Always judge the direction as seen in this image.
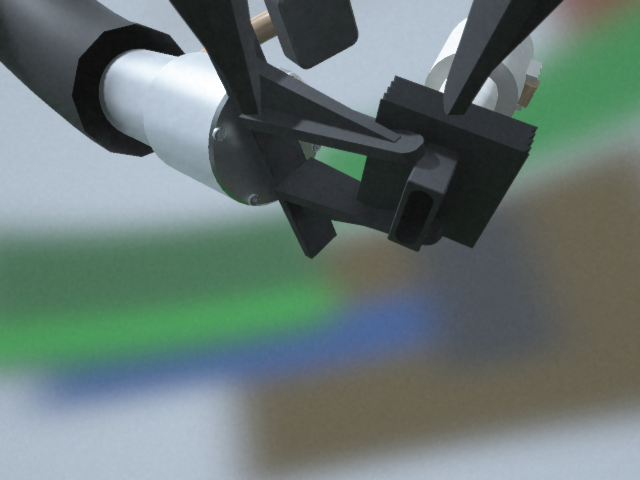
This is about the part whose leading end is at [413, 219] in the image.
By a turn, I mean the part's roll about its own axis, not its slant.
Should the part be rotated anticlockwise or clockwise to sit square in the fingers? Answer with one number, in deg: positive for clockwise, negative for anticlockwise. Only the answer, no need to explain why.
-25
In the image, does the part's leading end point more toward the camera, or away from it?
toward
